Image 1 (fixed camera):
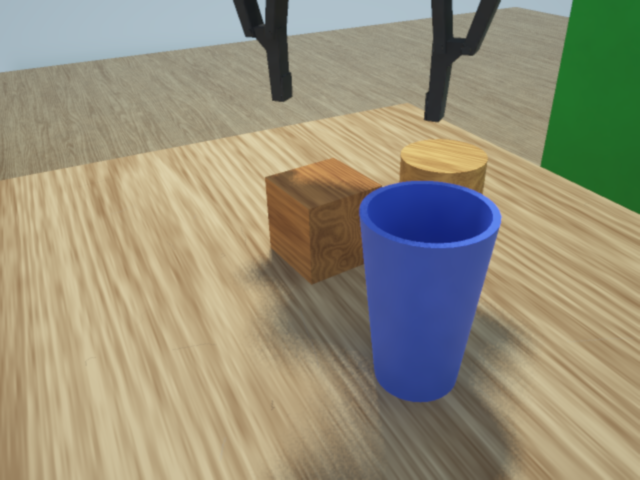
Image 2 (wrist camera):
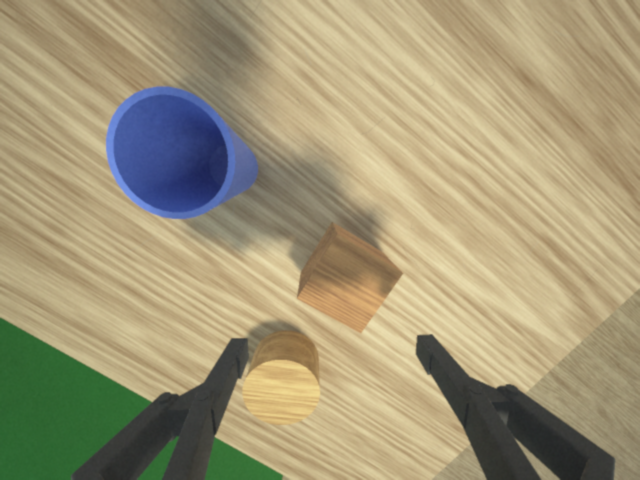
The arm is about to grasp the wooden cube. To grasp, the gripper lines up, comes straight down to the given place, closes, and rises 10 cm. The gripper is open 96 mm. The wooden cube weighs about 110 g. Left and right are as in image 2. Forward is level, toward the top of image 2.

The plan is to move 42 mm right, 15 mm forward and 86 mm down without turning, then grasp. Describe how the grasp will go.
A finger hits the wooden cube on the way in.

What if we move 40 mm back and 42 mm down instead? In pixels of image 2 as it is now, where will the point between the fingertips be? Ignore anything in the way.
(328, 358)

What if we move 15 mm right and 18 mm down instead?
(354, 328)
